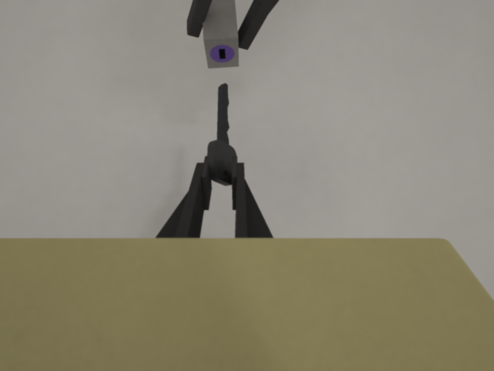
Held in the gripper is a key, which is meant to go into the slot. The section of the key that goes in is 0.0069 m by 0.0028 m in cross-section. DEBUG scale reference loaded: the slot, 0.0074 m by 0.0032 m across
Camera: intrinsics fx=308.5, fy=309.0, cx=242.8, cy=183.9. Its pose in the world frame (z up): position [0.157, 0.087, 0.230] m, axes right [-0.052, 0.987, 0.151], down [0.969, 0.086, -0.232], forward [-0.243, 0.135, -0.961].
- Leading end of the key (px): (224, 84)
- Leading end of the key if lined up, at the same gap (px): (224, 82)
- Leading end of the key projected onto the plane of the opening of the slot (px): (222, 56)
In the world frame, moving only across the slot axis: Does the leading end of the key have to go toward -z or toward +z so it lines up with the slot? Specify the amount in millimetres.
+z, 1.9 mm
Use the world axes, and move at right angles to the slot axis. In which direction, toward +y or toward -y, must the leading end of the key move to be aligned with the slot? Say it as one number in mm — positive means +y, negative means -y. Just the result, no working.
-0.3
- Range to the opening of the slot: 17.5 cm
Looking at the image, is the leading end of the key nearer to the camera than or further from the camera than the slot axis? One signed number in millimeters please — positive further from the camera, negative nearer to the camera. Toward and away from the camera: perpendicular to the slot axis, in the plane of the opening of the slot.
+1.9
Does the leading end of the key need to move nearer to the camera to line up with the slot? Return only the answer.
Yes
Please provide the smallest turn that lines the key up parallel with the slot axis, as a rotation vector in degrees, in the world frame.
[0, -3, 4]
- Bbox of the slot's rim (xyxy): [218, 48, 225, 59]
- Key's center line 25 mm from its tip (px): (223, 129)
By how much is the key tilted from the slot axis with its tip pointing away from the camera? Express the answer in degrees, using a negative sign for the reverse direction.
-2.3
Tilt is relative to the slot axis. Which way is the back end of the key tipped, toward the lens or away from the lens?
Away from the lens
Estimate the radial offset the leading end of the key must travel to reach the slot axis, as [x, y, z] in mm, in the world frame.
[-0.1, -0.3, 1.9]
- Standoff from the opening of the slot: 17.6 mm
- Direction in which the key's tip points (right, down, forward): [0.00, -0.96, 0.27]
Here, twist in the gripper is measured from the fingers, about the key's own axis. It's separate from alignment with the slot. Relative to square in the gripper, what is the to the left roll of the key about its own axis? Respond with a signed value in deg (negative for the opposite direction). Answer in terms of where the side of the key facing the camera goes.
+31.0
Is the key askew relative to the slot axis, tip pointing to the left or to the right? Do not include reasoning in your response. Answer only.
Right
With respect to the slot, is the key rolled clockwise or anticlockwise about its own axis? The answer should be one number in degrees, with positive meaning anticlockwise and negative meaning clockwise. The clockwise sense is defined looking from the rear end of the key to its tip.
+31.0
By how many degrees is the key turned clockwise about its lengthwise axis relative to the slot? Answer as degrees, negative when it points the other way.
-31.0
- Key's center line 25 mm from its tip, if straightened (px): (227, 128)
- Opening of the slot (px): (222, 53)
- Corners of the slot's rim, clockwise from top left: (218, 49), (224, 48), (225, 58), (219, 59)
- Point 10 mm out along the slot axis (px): (223, 69)
